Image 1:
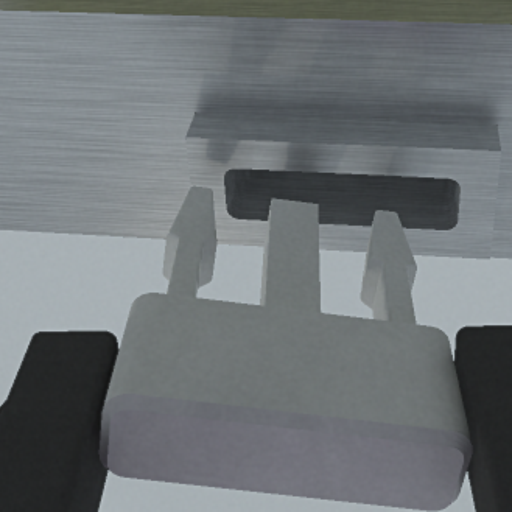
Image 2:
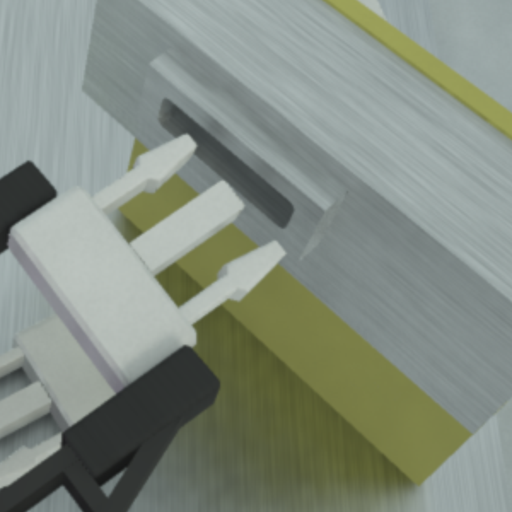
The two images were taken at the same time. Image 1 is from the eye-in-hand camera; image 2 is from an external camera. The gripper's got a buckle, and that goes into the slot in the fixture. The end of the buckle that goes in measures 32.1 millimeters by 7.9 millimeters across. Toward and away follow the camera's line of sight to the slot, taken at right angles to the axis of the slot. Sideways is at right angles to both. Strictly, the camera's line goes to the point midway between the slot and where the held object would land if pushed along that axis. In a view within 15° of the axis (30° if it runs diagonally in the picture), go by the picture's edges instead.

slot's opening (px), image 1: (340, 199)
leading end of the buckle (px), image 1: (290, 222)
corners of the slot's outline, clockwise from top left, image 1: (222, 167), (461, 179), (457, 231), (227, 218)
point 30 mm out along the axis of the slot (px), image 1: (322, 369)
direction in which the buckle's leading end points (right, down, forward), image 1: [0.00, -0.39, 0.92]
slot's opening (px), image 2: (223, 162)
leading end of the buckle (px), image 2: (230, 198)
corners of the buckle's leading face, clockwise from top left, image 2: (186, 132), (286, 253), (274, 265), (178, 148)
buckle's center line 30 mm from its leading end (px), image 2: (105, 285)
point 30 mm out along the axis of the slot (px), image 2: (113, 250)
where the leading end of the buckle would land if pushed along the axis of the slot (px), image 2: (249, 183)
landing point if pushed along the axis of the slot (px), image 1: (295, 198)

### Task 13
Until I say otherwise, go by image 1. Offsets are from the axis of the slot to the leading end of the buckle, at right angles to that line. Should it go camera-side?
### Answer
Yes.

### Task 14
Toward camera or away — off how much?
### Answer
1.1 mm away from the camera.

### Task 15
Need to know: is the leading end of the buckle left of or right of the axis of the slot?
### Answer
left

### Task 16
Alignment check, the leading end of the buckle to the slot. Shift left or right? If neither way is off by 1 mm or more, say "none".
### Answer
right

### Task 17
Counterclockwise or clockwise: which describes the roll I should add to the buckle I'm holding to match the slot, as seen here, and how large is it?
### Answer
Counterclockwise, 10°.

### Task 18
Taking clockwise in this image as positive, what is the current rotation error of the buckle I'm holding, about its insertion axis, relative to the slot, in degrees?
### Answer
+10°

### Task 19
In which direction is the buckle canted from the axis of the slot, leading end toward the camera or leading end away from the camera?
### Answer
away

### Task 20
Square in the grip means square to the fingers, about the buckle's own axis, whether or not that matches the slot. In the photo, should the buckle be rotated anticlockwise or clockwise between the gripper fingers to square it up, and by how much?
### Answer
It should be rotated 10° anticlockwise between the fingers.

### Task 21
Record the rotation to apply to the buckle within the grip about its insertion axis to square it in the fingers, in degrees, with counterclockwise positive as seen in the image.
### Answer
+10°

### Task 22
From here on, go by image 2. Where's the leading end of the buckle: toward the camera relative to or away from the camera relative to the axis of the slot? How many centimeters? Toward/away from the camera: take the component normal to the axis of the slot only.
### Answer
toward, 0.21 cm

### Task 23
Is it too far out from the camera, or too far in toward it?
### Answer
Too far in toward the camera, 2.1 mm.
